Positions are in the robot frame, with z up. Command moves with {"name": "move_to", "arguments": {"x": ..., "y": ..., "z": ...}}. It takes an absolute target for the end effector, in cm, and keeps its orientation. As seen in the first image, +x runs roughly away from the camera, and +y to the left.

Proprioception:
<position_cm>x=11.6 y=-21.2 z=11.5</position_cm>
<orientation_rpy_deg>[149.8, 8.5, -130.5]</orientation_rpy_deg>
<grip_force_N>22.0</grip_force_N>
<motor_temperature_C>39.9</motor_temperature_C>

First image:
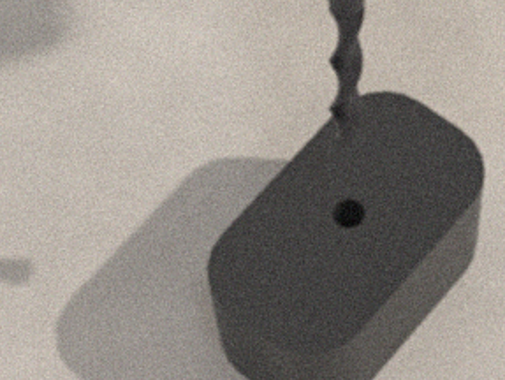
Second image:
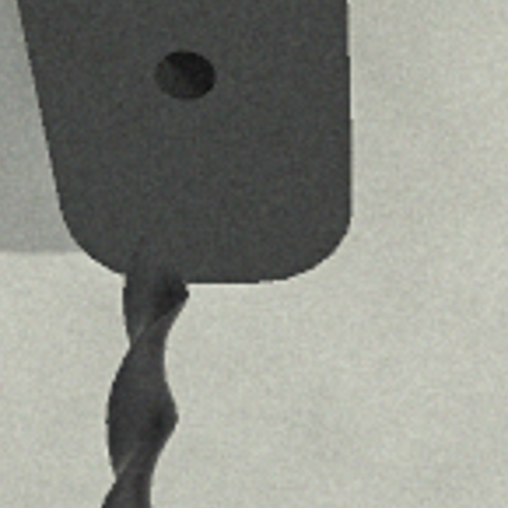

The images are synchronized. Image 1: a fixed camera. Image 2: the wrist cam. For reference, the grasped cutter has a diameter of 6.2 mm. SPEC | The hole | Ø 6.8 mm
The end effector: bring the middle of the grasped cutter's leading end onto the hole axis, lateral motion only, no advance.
{"name": "move_to", "arguments": {"x": 11.6, "y": -21.2, "z": 11.5}}
